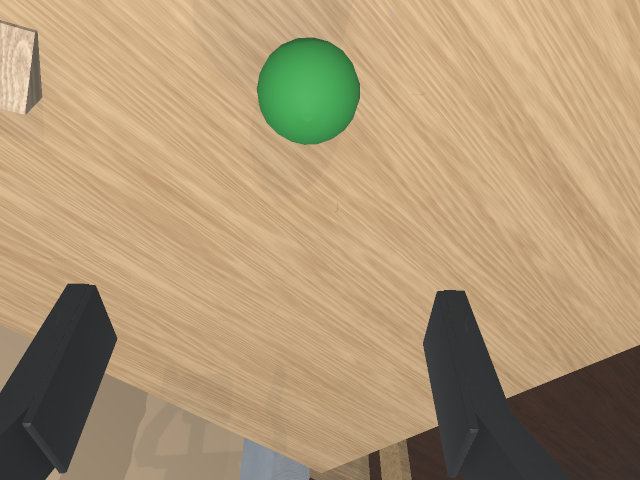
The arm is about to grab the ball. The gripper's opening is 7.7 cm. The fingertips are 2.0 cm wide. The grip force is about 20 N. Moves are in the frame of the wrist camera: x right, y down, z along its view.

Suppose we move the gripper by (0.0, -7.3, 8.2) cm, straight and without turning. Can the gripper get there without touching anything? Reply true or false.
true

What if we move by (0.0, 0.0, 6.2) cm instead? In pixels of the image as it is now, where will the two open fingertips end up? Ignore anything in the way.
(181, 287) and (391, 291)

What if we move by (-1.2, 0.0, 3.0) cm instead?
(111, 297) and (366, 301)

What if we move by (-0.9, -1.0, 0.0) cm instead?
(68, 271) and (390, 277)

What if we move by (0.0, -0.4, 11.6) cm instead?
(213, 268) and (374, 271)
